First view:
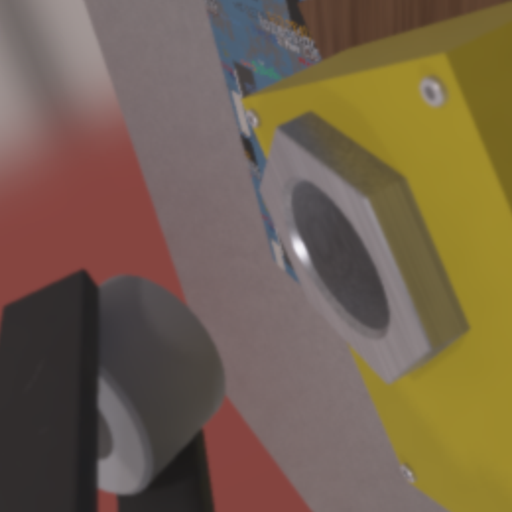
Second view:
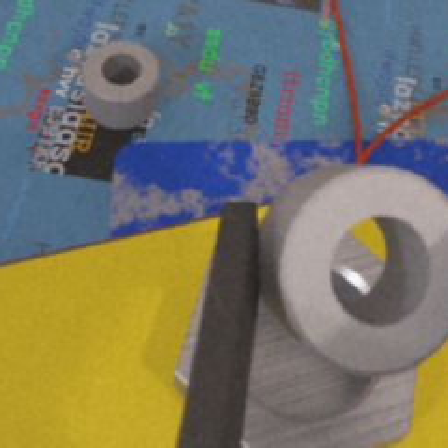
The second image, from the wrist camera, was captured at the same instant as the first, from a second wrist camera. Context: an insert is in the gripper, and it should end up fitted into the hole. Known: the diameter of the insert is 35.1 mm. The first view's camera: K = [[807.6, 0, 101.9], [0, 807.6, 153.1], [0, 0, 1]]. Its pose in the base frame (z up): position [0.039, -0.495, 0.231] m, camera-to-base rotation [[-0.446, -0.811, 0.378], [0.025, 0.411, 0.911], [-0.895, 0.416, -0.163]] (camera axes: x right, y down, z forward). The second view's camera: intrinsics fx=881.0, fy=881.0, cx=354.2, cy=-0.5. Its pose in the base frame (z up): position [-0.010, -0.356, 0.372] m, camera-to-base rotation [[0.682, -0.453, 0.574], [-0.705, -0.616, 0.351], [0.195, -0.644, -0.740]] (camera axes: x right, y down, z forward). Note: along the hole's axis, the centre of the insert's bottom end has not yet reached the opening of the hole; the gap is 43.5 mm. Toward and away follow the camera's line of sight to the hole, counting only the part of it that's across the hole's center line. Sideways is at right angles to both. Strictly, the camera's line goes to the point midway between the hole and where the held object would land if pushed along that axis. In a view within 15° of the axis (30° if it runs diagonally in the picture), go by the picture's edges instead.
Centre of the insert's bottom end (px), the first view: [155, 348]
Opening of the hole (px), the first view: [331, 257]
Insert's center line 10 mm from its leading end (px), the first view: [124, 375]
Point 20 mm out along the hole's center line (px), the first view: [252, 298]
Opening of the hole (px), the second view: [307, 333]
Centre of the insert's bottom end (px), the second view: [341, 253]
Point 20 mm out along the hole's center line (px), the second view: [321, 300]
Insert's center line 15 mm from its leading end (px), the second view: [364, 263]
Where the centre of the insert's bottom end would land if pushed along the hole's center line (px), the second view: [307, 333]
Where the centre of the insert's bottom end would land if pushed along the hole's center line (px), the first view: [331, 258]
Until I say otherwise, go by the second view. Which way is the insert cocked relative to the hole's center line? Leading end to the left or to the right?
Left
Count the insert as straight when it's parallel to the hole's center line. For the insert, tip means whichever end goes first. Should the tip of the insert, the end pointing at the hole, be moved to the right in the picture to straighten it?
Yes
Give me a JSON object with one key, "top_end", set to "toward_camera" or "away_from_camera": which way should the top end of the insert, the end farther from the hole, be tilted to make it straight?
{"top_end": "away_from_camera"}
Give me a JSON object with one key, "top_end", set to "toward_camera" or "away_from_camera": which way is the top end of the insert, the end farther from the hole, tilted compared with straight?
{"top_end": "toward_camera"}
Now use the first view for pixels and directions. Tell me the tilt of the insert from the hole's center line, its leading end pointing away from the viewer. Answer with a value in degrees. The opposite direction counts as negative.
29.3
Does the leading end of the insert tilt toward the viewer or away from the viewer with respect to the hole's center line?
Away
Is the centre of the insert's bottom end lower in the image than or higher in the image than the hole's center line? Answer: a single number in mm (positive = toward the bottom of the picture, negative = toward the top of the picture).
0.0
